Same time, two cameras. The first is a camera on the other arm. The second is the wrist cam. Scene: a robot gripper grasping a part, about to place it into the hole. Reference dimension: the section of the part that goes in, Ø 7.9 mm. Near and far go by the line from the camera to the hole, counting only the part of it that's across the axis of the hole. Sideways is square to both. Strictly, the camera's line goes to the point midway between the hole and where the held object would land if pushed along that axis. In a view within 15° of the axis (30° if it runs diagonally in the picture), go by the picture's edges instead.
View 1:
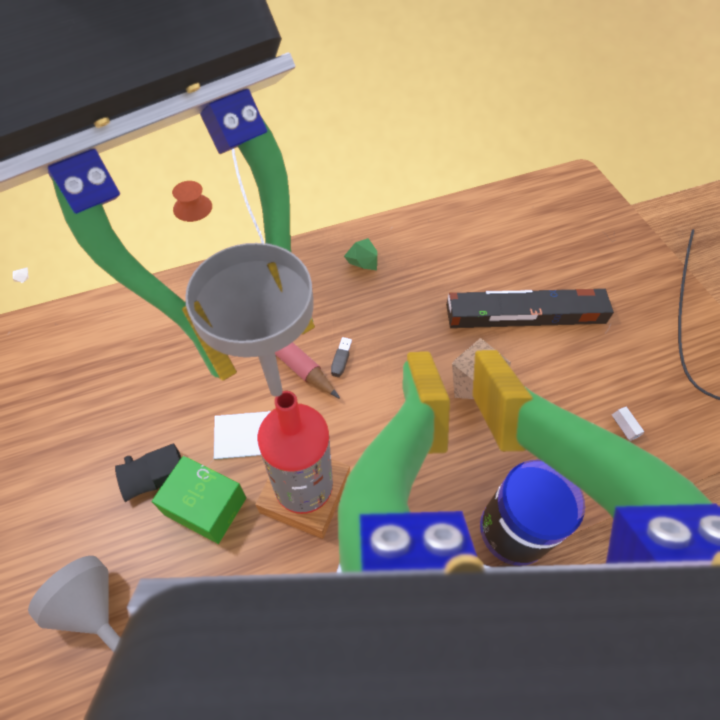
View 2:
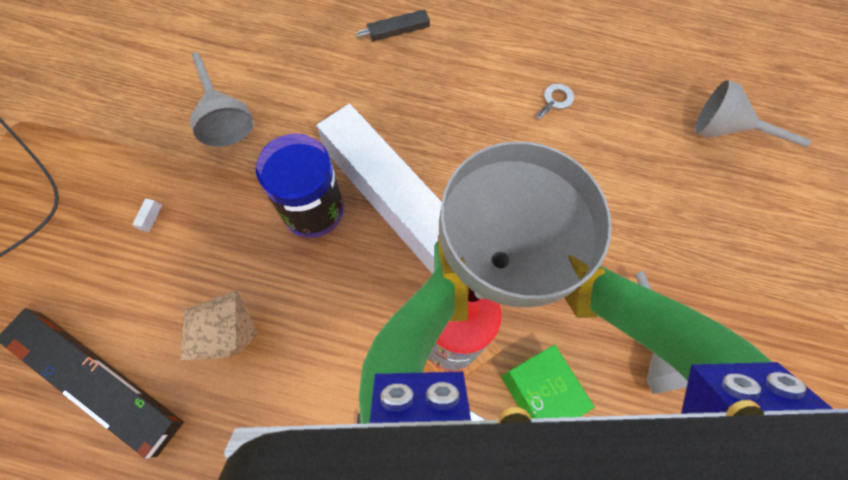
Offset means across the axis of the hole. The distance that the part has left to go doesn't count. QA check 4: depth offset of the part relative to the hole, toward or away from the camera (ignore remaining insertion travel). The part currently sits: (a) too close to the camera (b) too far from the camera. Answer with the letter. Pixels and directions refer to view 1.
b
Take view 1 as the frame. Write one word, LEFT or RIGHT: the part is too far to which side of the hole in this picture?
LEFT
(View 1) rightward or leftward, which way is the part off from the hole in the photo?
leftward
